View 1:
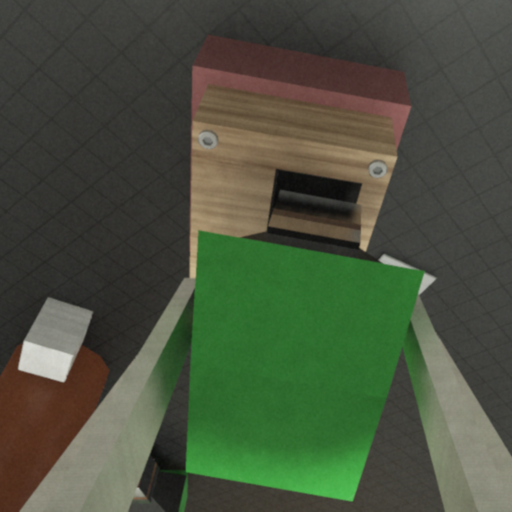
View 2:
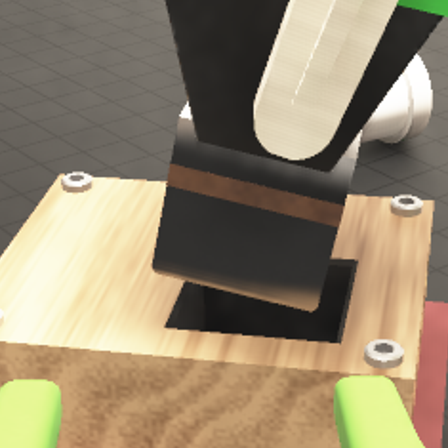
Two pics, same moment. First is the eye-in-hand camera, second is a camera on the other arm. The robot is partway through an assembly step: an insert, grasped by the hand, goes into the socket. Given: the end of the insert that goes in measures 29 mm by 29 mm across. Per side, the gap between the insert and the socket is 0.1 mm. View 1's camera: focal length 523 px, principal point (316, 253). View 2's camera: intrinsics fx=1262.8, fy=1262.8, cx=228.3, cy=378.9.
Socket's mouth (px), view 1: (311, 209)
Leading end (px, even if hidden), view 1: (314, 230)
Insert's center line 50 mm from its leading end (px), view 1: (300, 314)
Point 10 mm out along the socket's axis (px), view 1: (310, 227)
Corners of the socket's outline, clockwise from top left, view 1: (278, 171), (359, 185), (342, 244), (268, 232)
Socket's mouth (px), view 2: (265, 292)
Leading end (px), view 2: (244, 260)
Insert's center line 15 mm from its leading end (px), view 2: (261, 183)
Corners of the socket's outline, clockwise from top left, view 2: (203, 250), (352, 262), (336, 340), (170, 325)
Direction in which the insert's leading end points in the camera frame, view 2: [-0.20, 0.85, 0.50]
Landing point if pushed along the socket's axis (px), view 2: (244, 296)
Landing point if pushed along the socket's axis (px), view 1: (315, 218)
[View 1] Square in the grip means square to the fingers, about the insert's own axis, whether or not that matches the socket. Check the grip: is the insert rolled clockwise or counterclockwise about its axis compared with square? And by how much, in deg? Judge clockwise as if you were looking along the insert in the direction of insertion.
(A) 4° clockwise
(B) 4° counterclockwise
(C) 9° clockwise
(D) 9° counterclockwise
C
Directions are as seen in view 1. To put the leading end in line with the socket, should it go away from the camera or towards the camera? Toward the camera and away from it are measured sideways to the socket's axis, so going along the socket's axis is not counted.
Towards
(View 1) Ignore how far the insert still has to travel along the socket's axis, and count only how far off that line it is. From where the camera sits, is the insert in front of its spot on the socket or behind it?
behind
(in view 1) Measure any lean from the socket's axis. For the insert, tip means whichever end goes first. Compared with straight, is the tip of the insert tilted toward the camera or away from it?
The tip is tilted 12° away from the camera.
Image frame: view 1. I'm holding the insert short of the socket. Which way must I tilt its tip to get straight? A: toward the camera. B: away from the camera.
A
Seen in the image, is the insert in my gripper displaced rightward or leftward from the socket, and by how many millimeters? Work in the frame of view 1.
Rightward, 1.6 mm
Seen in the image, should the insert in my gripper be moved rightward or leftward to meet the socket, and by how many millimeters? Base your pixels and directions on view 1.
Leftward, 1.6 mm
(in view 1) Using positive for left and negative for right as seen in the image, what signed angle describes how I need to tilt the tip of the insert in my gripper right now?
3°
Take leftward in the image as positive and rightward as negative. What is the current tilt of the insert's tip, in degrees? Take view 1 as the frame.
-3°
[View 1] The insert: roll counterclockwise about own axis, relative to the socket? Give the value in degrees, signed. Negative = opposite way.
2
